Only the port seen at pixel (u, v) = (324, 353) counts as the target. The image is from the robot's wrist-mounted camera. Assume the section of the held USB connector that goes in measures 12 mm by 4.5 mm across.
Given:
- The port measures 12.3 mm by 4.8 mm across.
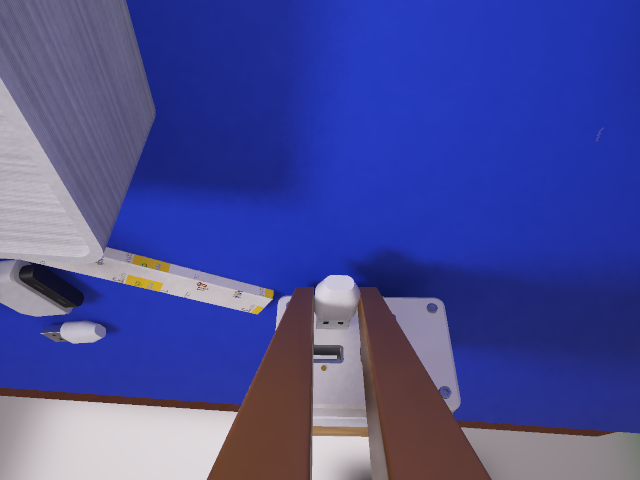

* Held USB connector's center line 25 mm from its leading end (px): (338, 290)

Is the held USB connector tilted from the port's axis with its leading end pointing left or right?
Left

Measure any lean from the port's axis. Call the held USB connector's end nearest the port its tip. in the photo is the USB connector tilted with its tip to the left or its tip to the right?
left
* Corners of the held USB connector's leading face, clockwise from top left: (315, 318), (347, 318), (348, 330), (315, 329)
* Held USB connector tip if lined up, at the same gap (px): (324, 351)

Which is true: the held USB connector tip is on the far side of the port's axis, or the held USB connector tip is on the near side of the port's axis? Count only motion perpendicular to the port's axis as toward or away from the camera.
Far side

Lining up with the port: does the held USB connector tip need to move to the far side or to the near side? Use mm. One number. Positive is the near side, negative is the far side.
10.7

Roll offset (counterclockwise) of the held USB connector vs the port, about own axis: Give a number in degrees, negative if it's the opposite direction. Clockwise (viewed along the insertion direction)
1.0
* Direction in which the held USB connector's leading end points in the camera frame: [-0.06, 0.60, 0.80]
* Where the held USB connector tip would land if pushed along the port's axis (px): (331, 326)
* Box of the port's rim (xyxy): [306, 347, 341, 360]

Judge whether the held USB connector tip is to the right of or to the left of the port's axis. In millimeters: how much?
Right, 2.4 mm
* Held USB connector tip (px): (331, 324)

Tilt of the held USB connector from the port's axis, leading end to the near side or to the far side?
Near side

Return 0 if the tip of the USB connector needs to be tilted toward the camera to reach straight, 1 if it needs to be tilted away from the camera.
1
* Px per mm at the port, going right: 2.8
